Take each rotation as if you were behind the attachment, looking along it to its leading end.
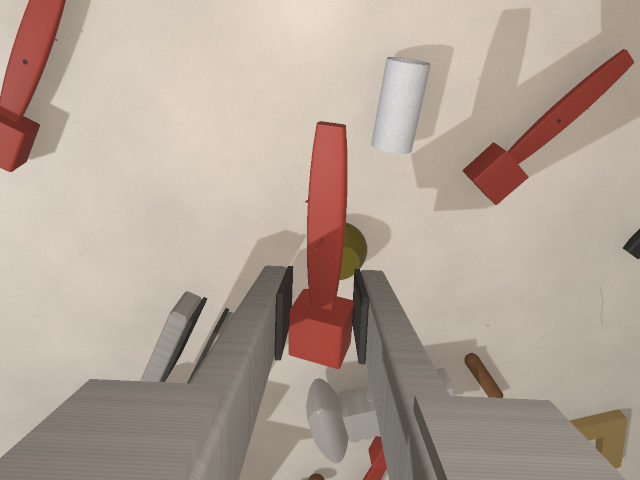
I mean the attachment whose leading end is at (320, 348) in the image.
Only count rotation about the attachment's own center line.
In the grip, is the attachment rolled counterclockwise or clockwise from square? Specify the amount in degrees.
clockwise, 18°

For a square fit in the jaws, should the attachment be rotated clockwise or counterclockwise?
counterclockwise
